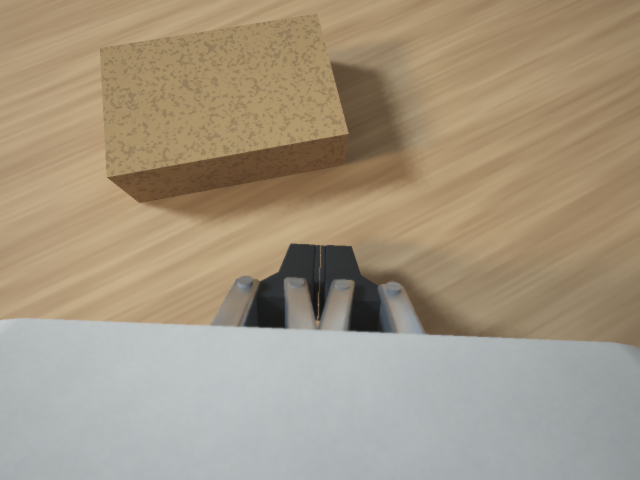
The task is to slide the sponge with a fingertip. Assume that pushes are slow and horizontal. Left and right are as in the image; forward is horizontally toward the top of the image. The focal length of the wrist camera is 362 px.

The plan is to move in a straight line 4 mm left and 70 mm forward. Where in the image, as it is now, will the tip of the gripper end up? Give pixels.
(310, 105)

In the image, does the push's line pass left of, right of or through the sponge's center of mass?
Right of it

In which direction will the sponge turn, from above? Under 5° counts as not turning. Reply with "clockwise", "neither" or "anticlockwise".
anticlockwise

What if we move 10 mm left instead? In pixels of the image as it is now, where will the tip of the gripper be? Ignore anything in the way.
(292, 263)

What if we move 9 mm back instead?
(320, 285)
